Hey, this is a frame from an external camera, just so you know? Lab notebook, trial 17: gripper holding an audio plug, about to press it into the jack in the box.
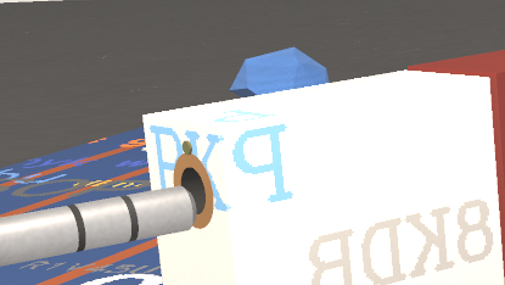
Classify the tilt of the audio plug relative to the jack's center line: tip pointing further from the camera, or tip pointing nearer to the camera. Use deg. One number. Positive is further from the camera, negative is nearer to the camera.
-7

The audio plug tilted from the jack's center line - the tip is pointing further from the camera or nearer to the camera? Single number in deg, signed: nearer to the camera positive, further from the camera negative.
+7

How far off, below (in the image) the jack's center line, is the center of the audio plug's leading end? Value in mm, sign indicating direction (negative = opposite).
+2.1

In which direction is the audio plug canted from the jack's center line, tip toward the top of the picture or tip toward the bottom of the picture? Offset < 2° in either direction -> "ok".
ok

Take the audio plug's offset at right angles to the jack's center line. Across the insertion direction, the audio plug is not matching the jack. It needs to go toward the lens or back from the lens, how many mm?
Back from the lens, 2.4 mm.

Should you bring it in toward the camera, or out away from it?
Out away from it
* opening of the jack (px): (193, 190)
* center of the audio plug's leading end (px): (190, 206)
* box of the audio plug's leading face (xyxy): [183, 191, 196, 222]
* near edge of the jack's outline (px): (204, 188)
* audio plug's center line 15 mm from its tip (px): (87, 225)
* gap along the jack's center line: 2.4 mm
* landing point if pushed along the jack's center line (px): (204, 203)
